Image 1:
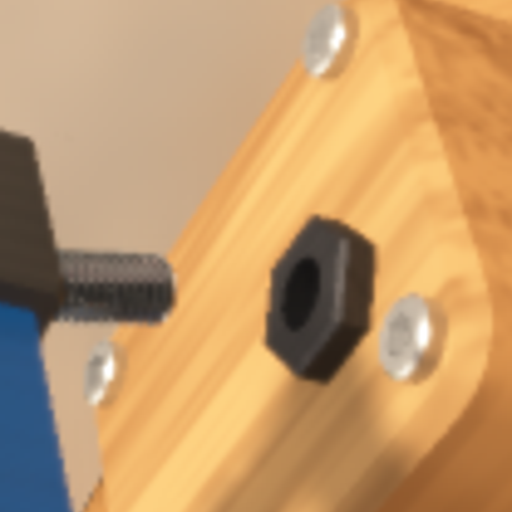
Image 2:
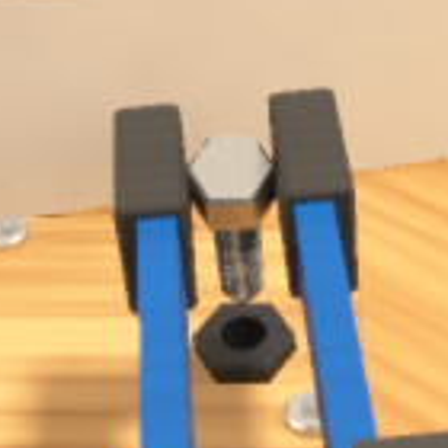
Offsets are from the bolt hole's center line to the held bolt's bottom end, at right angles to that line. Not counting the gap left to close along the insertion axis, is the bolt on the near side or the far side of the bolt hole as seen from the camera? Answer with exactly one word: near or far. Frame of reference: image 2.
near
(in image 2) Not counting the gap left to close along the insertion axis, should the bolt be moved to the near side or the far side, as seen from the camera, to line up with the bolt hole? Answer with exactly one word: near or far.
far
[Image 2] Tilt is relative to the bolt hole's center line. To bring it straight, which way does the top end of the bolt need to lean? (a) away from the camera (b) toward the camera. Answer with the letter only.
a
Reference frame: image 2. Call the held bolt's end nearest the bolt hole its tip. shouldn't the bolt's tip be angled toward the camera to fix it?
yes
